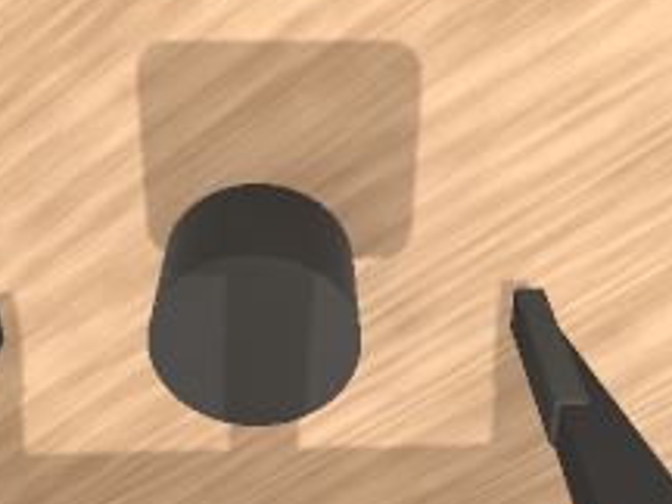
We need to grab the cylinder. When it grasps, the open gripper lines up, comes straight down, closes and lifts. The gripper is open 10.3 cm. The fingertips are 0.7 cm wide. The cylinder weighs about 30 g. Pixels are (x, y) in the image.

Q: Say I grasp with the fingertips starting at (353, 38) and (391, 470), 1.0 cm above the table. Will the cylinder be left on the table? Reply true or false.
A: true
